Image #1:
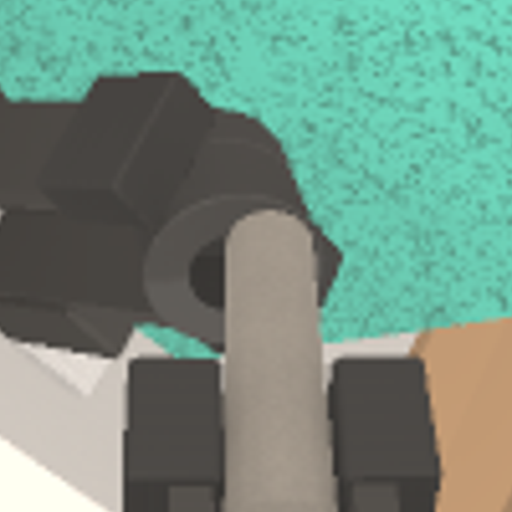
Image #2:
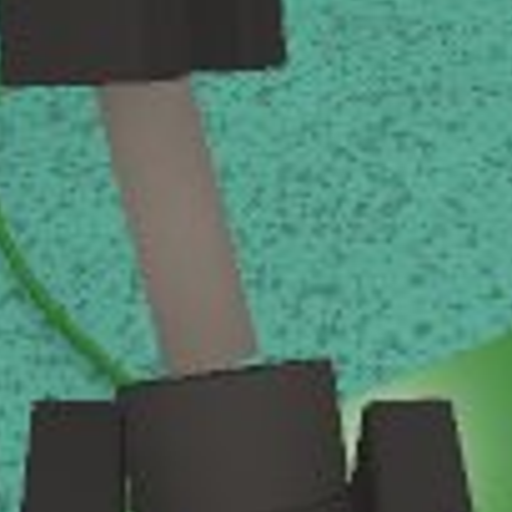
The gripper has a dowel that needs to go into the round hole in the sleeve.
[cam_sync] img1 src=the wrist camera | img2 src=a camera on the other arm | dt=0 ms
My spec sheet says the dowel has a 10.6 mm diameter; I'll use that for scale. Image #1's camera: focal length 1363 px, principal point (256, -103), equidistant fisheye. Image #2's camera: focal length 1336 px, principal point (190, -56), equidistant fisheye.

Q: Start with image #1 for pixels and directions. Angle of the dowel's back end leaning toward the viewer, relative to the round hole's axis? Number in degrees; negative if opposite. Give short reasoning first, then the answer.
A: Tip at (269, 247)
30 mm back along its center line: (275, 397)
If it were straight, that would be at (322, 400)
The difference has a component of 14.3 px toward the viewer
At about 7.09 px/mm, that's 14.3 / 7.09 = 2.0 mm
Its back end leans asin(2.0 / 30) = 4° that way, so its tip points away from the viewer
=> 4

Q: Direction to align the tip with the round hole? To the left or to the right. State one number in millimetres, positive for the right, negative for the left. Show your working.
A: Tip at (269, 247), round hole at (234, 273)
Gap along the axis ≈ 1.0 mm
Pushed straight in, it lands at (268, 243)
Its miss has a component of 40.7 px to the right
Scale that way ≈ 8.09 px/mm
Offset = 40.7 / 8.09 = 5.0 mm
=> -5.0

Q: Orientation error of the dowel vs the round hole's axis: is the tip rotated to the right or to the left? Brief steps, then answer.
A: Tip at (269, 247)
30 mm back along its center line: (275, 397)
If it were straight, that would be at (322, 400)
The difference has a component of 43.7 px to the left
At about 9.63 px/mm, that's 43.7 / 9.63 = 4.5 mm
Its back end leans asin(4.5 / 30) = 9° that way, so its tip points to the right
=> Right

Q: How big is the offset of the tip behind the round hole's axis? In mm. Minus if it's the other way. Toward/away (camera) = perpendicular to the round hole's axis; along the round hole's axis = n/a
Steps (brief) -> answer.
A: Image #1: tip at (269, 247), round hole at (234, 273)
Image #2: tip at (212, 363), round hole at (224, 372)
Let g be the gap along the axis, d the offset away from image #1's camera, and s the offset to the right in image #1
s ≈ 5.0 mm
In image #1 it looks -1.8 mm out along the axis: 0.58 g + 0.81 d - 0.02 s = -1.8
In image #2 it looks 1.2 mm out along the axis: 1.0 g - 0.01 d + 0.03 s = 1.2
Solving: g = 1.0 mm, d = -2.8 mm
=> -2.8

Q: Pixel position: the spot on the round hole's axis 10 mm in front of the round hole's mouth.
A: (248, 319)

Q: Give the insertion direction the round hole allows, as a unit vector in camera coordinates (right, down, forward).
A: [-0.17, -0.32, 0.93]

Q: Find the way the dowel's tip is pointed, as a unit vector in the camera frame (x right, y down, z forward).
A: [-0.01, -0.29, 0.96]

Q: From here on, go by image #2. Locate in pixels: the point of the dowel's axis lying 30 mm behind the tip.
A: (145, 92)

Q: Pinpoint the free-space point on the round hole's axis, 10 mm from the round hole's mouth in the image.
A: (211, 277)

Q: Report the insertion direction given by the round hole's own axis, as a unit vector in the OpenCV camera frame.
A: [0.13, 0.95, -0.28]

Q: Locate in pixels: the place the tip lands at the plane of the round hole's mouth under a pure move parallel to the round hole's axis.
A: (213, 371)
